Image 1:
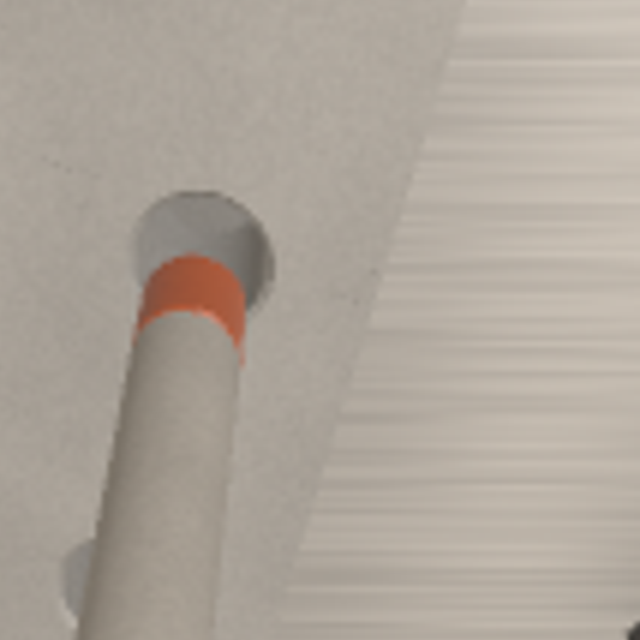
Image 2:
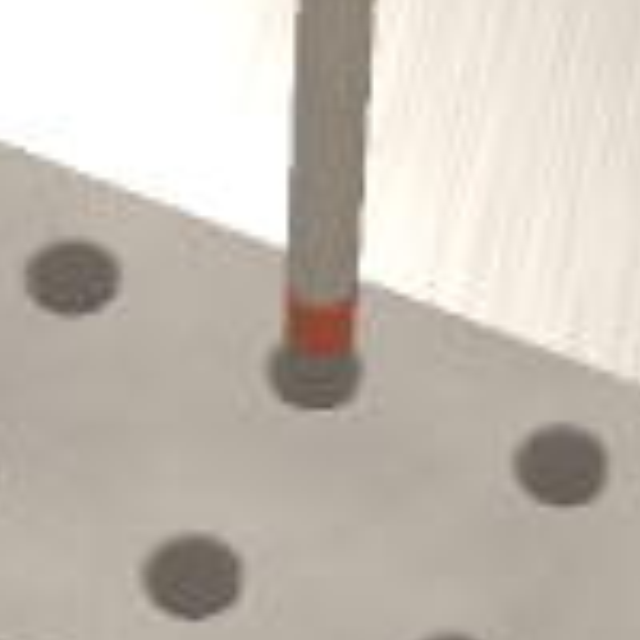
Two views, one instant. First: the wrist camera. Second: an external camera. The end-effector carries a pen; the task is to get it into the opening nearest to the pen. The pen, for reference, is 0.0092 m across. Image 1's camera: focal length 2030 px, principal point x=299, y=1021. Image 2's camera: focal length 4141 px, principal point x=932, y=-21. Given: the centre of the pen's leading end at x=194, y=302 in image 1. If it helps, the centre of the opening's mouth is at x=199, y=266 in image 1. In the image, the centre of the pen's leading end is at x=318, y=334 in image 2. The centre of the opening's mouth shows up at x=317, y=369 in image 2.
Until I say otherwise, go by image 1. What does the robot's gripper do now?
It's lined up and straight, so guide it straight in.
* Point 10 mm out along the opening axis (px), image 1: x=192, y=314
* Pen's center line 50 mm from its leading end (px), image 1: x=148, y=609
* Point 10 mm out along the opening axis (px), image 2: x=319, y=323
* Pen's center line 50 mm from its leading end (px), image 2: x=331, y=84
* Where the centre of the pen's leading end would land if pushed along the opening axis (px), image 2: x=317, y=369
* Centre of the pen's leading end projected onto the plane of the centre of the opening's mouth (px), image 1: x=199, y=266
